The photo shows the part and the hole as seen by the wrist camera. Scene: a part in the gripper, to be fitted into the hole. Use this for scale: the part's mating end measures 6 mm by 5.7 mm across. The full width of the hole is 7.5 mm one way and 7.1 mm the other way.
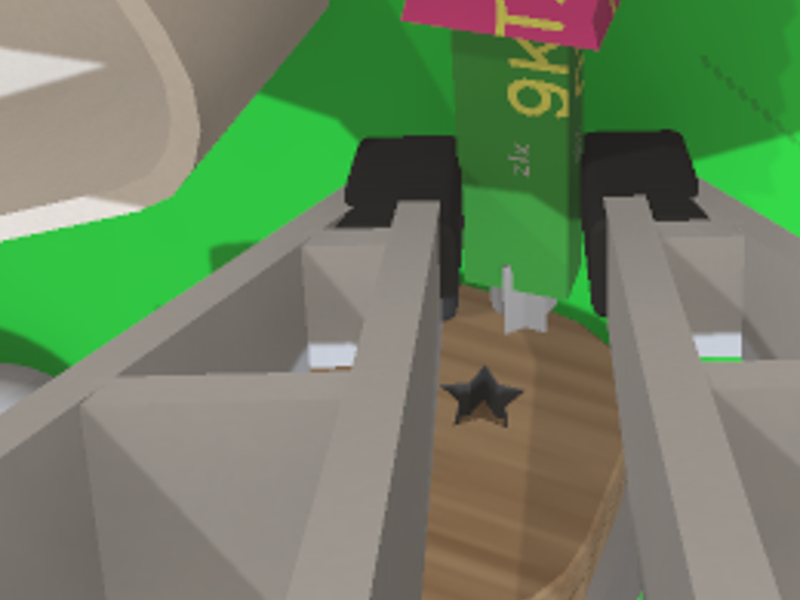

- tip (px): [524, 314]
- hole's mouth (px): [482, 398]
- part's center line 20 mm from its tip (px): [520, 142]
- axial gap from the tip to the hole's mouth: 0.7 cm
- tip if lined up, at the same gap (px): [485, 345]
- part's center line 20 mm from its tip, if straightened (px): [536, 147]
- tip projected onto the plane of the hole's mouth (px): [520, 367]
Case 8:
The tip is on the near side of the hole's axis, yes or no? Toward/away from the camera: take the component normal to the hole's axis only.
no
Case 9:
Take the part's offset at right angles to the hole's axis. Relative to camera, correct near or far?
Near
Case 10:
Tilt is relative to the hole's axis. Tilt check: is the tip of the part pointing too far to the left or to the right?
right
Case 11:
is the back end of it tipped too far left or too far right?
left
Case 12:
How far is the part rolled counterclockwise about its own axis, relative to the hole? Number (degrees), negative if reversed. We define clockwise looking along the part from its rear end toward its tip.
4
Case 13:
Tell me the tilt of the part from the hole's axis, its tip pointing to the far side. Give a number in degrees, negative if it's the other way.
-1
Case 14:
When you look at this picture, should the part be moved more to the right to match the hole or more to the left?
left
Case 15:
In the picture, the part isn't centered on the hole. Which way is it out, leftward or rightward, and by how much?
Rightward, 3 mm
